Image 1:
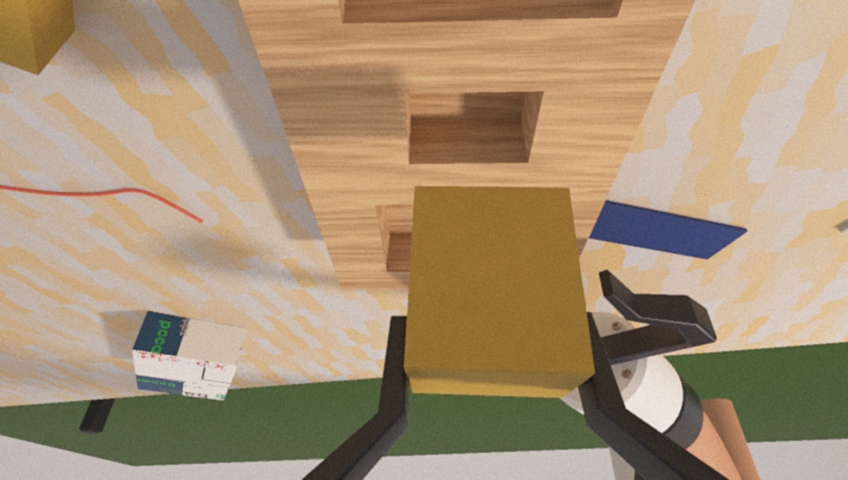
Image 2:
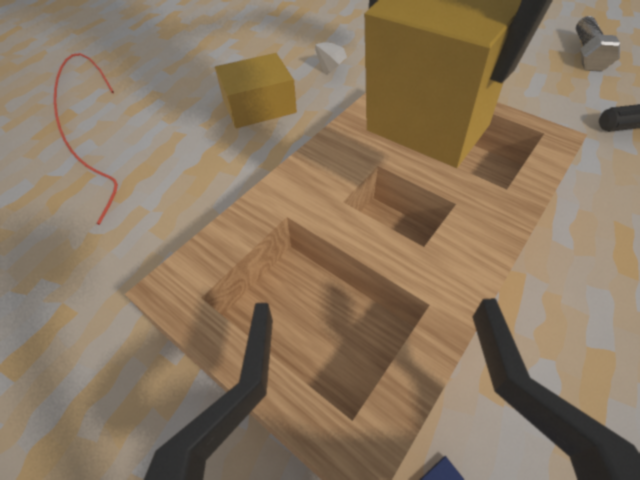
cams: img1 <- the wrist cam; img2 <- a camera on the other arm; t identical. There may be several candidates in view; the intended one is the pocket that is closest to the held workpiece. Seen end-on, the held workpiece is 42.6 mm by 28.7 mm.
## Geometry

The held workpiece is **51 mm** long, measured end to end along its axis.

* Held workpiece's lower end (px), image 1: (486, 212)
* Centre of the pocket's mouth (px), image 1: (470, 130)
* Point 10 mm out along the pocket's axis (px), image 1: (472, 149)
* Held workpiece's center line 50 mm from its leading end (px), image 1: (492, 380)
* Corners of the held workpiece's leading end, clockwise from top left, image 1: (417, 185), (566, 187), (546, 235), (420, 233)
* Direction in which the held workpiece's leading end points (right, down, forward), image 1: [0.04, -0.88, 0.48]
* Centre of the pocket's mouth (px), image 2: (399, 203)
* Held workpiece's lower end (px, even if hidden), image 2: (426, 128)
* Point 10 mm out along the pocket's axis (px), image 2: (402, 189)
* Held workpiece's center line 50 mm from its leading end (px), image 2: (445, 7)
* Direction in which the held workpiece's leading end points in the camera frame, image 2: [0.12, 0.52, 0.84]
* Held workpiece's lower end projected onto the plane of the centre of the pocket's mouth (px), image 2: (409, 198)
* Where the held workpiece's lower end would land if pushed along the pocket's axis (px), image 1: (478, 117)
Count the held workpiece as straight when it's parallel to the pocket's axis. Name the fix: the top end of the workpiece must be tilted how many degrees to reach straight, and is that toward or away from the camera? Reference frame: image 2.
6 degrees away from the camera
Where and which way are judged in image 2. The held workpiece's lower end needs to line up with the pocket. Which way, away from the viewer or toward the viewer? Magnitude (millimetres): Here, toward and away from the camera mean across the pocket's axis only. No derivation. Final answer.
Toward, 5.0 mm
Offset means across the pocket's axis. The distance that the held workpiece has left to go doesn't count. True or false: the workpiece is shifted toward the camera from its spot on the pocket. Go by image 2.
False
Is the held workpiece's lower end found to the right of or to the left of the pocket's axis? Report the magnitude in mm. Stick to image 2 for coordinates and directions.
Right, 4.5 mm
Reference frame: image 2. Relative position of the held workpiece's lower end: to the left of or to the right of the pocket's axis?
Right
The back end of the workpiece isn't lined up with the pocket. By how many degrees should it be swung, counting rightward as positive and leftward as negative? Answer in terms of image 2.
+4°
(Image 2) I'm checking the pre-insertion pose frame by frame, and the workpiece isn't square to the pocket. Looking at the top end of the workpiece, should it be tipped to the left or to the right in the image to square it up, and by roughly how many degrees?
To the right, about 4°
